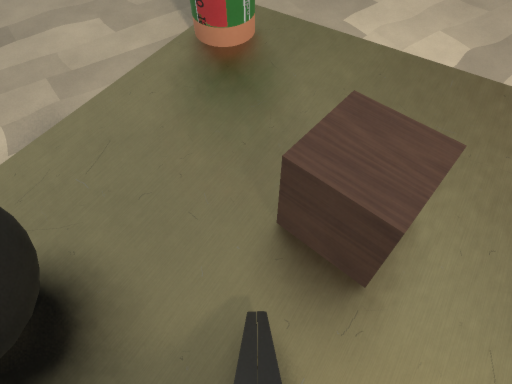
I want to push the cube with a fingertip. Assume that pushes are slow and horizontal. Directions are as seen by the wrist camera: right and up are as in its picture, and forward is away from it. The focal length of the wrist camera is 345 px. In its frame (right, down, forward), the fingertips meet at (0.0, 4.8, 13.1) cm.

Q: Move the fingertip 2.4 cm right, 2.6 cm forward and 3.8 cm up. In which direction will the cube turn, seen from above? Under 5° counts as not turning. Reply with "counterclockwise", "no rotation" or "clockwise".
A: clockwise
